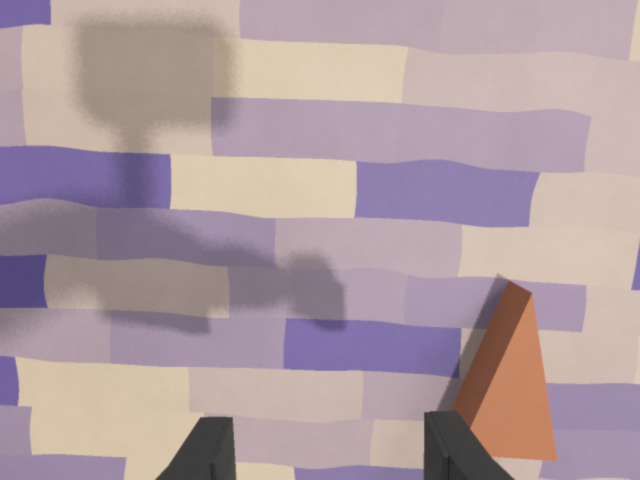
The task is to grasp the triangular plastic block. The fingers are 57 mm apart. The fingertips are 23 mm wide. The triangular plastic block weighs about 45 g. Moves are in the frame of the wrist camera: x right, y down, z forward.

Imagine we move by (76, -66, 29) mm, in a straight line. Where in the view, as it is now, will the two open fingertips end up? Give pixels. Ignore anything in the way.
(456, 234) and (612, 230)

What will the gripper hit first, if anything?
Nothing

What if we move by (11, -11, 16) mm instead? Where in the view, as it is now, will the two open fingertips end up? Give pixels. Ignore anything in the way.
(275, 396) and (443, 392)

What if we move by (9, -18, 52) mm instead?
(279, 350) and (415, 346)
